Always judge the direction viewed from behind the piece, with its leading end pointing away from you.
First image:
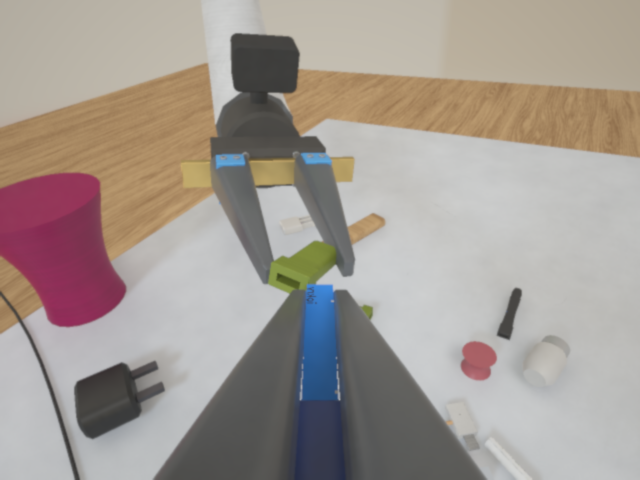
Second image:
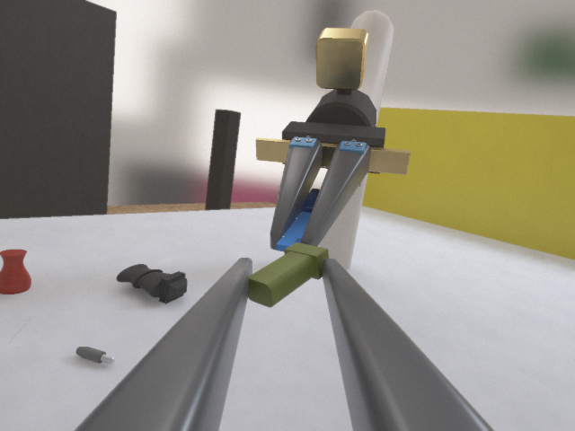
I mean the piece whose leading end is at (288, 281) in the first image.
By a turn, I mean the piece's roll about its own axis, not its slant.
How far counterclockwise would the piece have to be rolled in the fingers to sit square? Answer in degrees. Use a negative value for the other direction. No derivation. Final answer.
-10

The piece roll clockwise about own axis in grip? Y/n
no
